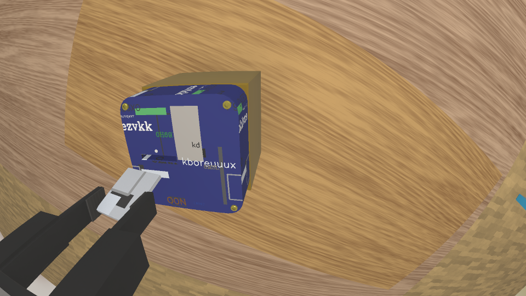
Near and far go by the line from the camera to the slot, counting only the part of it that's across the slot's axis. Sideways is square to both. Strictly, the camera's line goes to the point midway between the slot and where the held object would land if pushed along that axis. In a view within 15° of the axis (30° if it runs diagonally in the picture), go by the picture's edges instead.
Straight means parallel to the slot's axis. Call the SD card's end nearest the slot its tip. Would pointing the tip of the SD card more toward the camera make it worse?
Yes
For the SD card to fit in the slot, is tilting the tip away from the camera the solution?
Yes
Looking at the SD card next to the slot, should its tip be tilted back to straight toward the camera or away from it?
Its tip should be tilted back away from the camera.
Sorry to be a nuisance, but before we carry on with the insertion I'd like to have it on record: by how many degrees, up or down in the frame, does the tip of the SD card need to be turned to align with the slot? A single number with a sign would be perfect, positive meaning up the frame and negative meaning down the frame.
-5.8°
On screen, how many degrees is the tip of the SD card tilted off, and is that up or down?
5.8°, up
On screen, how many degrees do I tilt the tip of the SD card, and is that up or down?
5.8°, down
